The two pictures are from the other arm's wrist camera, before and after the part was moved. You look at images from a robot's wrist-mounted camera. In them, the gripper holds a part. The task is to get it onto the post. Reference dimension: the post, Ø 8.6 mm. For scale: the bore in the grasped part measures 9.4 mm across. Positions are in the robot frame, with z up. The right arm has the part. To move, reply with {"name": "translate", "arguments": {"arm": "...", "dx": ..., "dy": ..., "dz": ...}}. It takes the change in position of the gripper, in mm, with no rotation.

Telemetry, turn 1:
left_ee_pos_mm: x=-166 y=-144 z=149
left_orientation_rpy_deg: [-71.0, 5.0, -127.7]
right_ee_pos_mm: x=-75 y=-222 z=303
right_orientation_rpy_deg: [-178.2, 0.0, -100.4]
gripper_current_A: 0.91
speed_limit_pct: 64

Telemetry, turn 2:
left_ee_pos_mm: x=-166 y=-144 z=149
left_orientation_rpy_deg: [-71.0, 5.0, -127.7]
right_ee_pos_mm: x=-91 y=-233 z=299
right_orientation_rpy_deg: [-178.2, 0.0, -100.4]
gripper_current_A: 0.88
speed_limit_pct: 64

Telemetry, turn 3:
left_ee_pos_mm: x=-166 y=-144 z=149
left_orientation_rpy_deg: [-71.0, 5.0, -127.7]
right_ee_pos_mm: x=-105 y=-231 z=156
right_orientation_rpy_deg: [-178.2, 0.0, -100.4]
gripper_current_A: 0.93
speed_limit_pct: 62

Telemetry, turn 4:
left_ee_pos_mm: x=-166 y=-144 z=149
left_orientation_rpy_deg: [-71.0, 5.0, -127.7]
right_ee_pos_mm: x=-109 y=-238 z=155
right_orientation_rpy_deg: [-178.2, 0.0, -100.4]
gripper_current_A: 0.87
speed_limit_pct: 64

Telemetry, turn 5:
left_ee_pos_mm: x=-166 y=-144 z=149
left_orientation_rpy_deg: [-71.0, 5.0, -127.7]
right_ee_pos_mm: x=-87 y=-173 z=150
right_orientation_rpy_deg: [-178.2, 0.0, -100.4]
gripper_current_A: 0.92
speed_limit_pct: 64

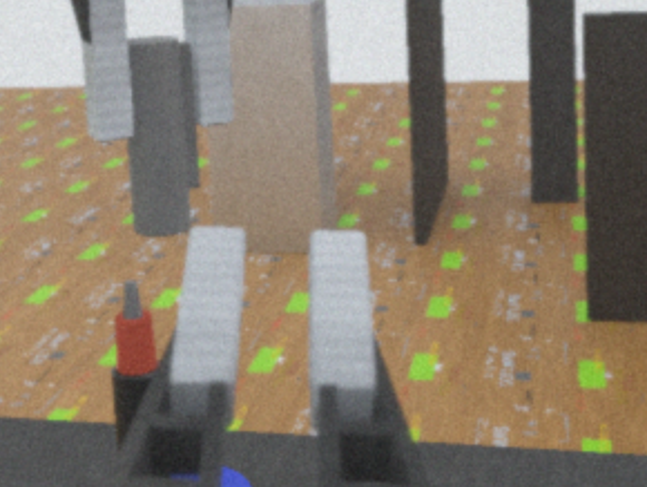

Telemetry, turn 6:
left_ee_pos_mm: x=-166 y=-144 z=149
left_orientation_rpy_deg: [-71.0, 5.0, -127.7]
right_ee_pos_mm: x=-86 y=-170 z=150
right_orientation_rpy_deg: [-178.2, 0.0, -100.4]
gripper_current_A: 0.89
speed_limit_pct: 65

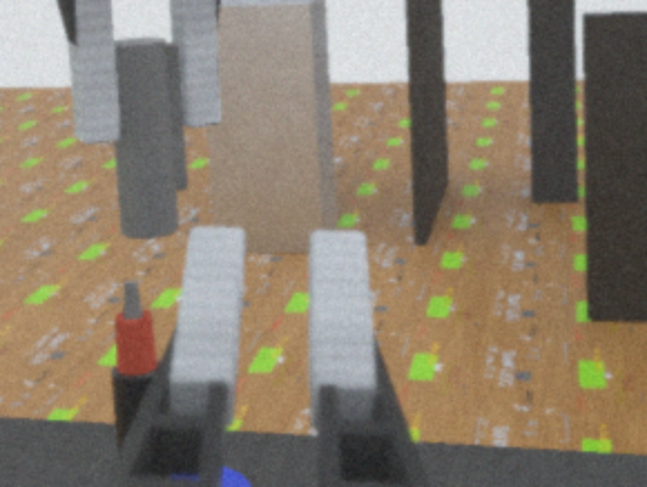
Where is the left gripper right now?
x=-166 y=-144 z=149
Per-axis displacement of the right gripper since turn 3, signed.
x=19 y=61 z=-6
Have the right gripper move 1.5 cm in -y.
{"name": "translate", "arguments": {"arm": "right", "dx": 0, "dy": -15, "dz": 0}}
